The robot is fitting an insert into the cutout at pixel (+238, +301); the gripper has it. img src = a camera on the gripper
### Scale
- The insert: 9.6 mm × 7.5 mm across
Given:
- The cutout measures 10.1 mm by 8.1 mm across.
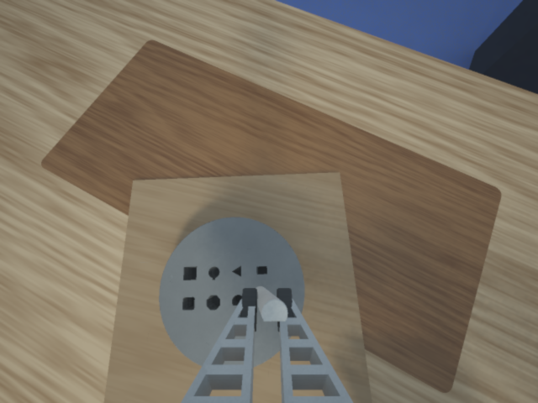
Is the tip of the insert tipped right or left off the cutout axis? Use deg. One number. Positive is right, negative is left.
-5.4
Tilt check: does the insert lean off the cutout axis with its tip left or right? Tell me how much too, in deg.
Left, 5.4°
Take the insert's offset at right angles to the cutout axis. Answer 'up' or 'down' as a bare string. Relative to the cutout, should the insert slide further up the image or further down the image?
down
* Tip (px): [260, 293]
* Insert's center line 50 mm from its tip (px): [266, 301]
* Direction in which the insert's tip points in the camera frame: [-0.09, 0.28, 0.96]
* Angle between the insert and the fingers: 51.8°
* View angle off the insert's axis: 5.9°
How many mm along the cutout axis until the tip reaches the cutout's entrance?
Unclear when looking along the axis: probably 14 to 35 mm. A side view would settle it.
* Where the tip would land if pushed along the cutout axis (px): [261, 290]
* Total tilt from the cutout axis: 5.4°
